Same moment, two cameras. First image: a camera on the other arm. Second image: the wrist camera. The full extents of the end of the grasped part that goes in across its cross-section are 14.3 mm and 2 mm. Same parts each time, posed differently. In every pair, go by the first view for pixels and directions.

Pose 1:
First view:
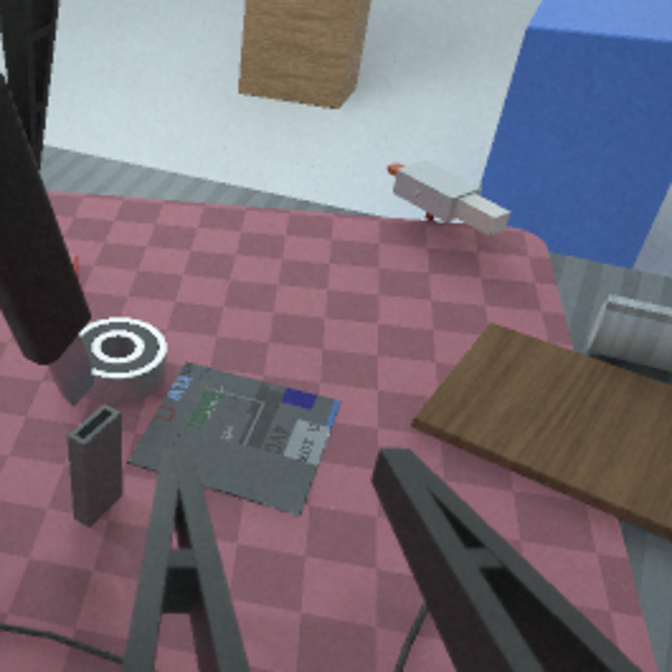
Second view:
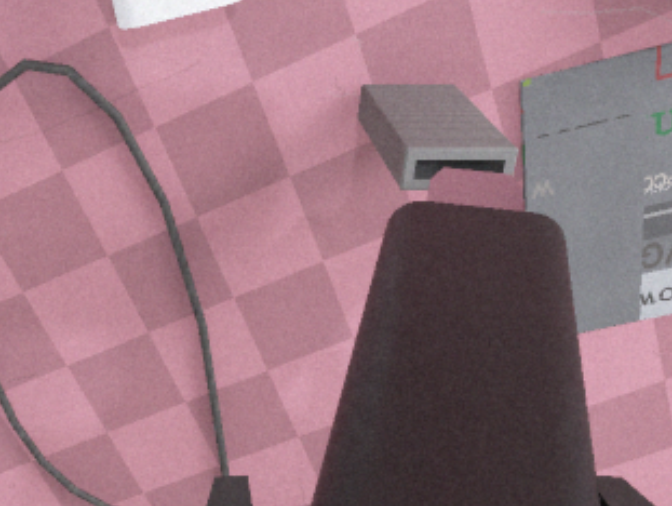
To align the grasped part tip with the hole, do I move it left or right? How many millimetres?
3.4 mm right

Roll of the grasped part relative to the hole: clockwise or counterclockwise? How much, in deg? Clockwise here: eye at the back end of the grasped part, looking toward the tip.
0°

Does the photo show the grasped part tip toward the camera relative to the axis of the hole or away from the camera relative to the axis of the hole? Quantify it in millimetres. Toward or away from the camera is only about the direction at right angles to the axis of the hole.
1.6 mm away

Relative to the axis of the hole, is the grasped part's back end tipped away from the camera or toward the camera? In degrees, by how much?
13° toward

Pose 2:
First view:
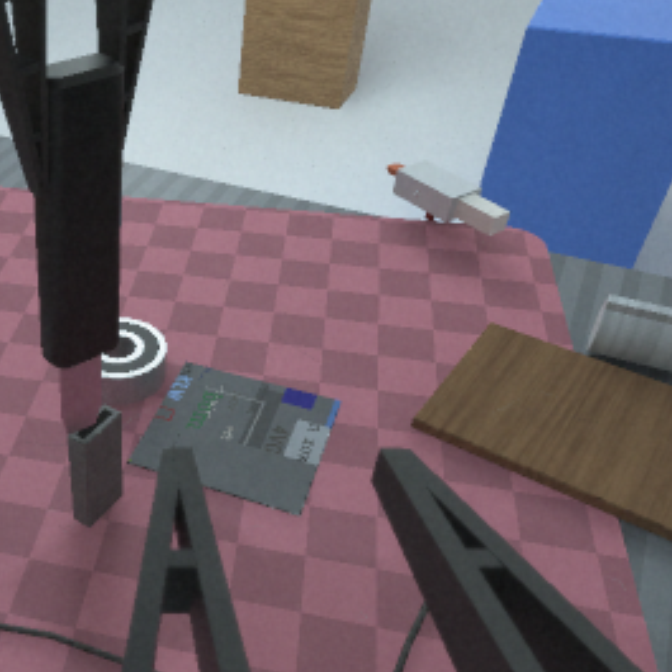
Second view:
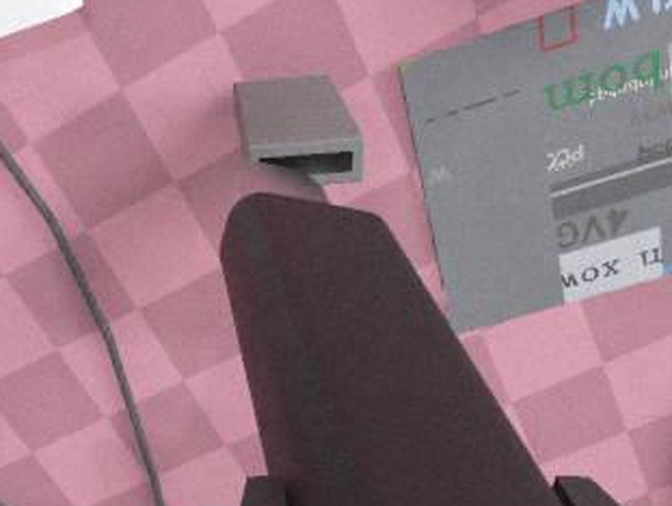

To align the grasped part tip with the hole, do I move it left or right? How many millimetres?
4.5 mm right

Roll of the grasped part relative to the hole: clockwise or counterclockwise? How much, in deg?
17° clockwise

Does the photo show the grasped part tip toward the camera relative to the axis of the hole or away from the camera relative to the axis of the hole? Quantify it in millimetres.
4.1 mm toward

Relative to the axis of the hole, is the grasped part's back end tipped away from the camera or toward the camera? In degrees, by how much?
2° away

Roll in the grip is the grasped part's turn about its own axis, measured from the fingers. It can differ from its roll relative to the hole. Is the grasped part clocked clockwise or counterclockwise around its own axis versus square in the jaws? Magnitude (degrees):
12° clockwise
